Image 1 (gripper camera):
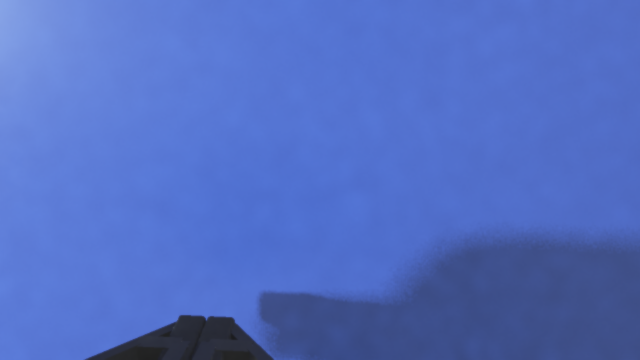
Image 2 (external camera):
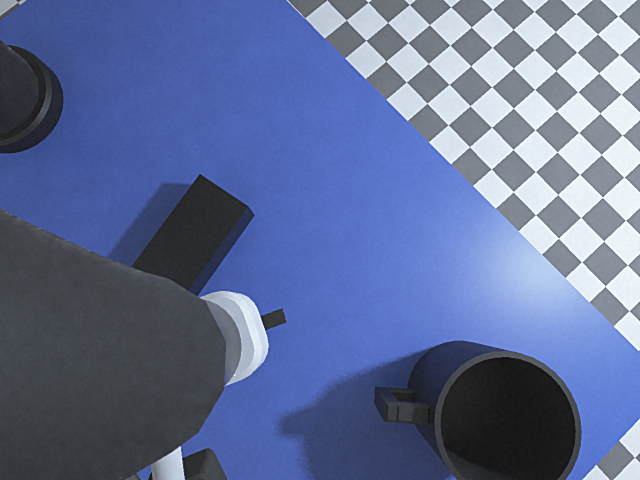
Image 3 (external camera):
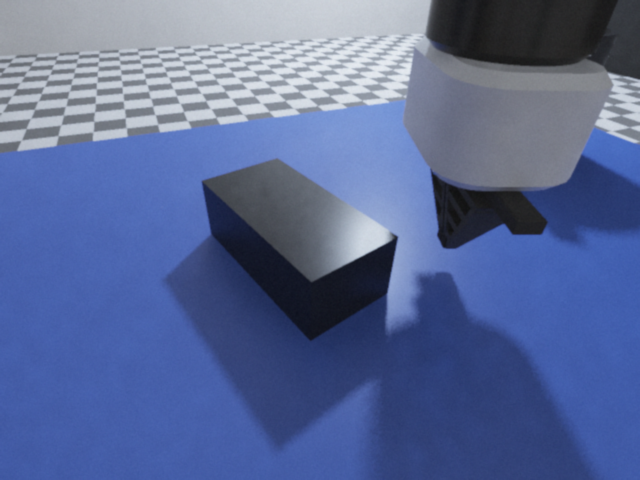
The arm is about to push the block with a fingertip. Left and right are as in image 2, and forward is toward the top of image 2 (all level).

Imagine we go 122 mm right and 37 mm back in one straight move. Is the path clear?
No
